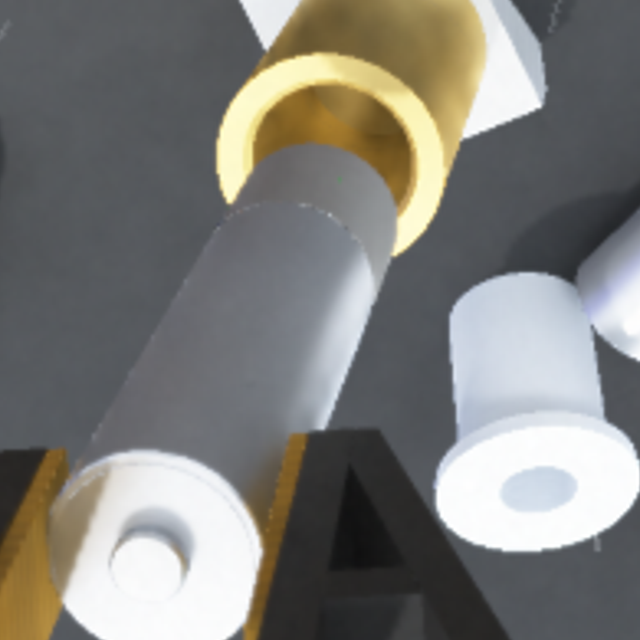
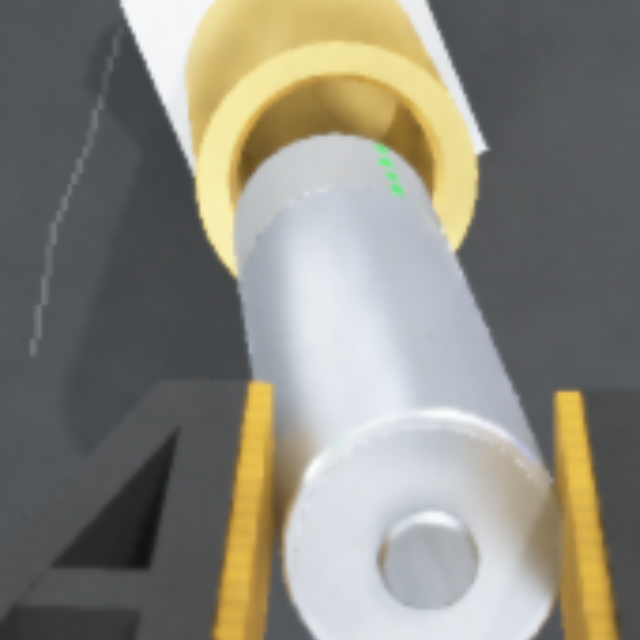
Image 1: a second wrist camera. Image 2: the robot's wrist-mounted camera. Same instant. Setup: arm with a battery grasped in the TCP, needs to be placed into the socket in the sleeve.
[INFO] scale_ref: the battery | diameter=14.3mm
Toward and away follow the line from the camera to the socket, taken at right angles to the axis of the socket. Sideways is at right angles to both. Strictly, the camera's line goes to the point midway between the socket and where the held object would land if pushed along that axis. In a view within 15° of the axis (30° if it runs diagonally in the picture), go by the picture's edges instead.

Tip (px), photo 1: (317, 219)
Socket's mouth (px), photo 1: (330, 163)
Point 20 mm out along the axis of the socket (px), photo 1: (281, 260)
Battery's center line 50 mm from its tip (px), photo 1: (152, 558)
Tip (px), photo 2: (333, 232)
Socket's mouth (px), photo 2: (337, 179)
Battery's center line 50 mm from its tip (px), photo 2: (426, 552)
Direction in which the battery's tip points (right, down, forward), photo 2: [-0.03, -0.10, 0.99]
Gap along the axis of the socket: 12.2 mm
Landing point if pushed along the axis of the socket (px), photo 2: (319, 180)
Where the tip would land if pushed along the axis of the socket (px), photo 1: (344, 162)
